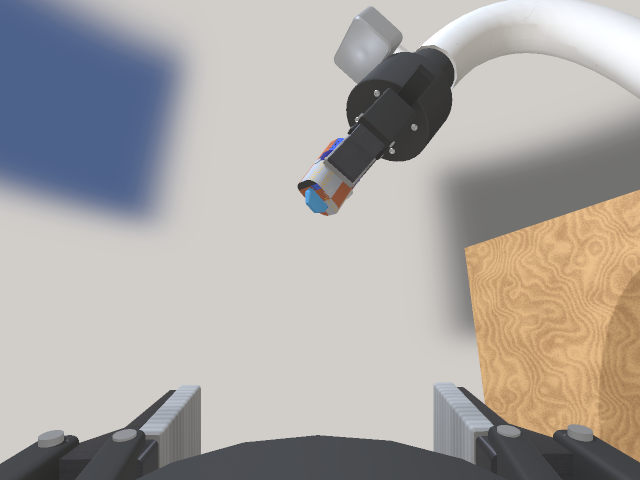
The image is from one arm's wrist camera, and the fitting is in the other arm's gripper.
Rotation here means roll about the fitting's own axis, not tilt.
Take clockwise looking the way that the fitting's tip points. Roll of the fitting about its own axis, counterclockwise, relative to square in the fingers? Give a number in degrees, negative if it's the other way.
+20

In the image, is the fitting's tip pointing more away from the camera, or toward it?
Toward
